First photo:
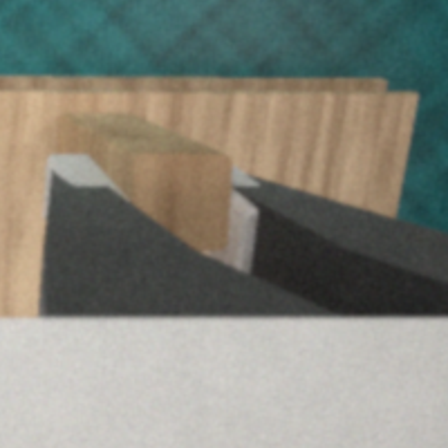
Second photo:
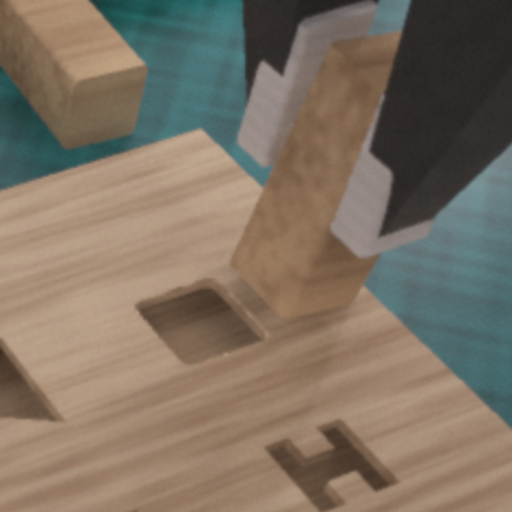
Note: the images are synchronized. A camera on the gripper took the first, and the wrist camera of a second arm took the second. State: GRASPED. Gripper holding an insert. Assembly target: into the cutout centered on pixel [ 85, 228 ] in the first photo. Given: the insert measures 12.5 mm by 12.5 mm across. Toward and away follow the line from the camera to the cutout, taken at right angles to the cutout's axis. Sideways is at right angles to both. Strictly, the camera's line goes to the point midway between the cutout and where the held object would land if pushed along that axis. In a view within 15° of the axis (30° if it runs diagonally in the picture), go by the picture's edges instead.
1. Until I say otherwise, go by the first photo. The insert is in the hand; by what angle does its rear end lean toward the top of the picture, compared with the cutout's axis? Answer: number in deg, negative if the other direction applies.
8
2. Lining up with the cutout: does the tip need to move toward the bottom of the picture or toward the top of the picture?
Down
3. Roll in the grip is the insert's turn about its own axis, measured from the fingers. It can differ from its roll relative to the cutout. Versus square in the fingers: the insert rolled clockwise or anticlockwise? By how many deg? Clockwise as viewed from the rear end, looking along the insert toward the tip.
0°
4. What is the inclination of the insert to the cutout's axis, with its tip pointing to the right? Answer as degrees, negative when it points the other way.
0
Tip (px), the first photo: (96, 152)
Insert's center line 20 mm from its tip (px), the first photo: (145, 181)
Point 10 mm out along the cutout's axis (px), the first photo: (106, 255)
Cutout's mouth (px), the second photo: (200, 320)
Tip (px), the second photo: (291, 281)
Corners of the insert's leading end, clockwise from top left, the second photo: (225, 260), (298, 244), (357, 302), (282, 320)
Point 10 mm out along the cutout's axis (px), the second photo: (218, 261)
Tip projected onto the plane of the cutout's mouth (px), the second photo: (288, 289)
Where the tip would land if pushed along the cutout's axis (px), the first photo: (93, 149)
